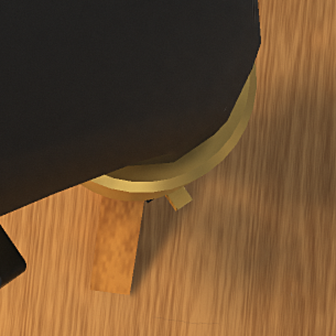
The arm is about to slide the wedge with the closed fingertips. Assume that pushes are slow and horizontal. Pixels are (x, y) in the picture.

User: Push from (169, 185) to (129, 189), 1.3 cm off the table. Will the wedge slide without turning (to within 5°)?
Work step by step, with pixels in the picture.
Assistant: In the picture, it goes mostly left.
The center of mass is at (120, 213).
The push's line passes above the center of mass.
Pushing left, above the center of mass, turns it counterclockwise.
Answer: No.
